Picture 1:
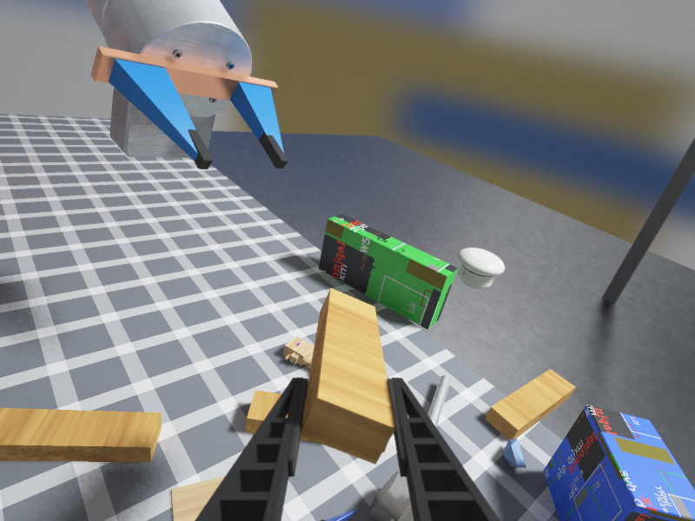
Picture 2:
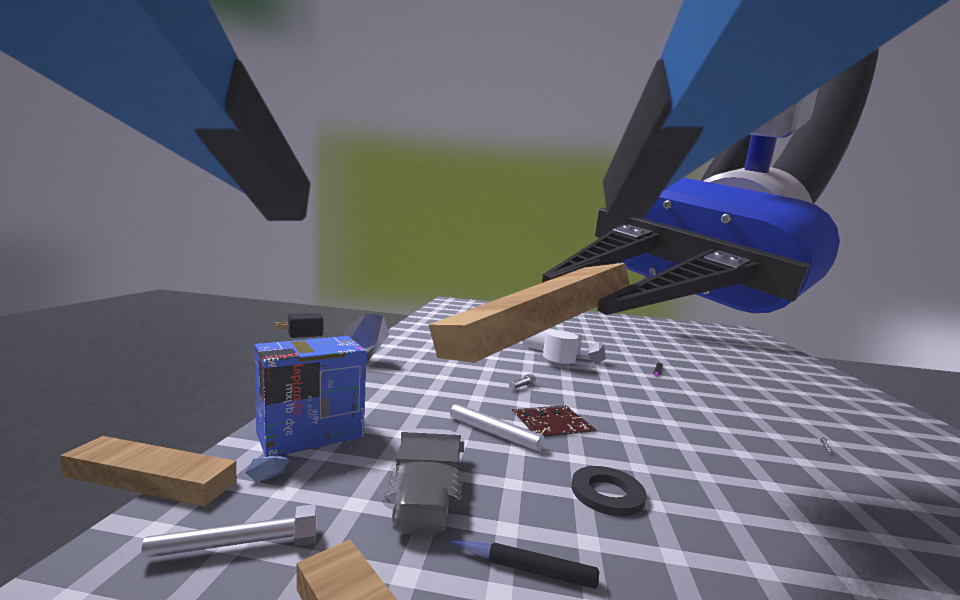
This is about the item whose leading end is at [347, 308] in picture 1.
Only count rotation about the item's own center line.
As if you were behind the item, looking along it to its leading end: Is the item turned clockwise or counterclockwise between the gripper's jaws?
clockwise
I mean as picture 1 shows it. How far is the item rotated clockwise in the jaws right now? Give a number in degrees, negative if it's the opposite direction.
24
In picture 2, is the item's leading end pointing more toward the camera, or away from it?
toward
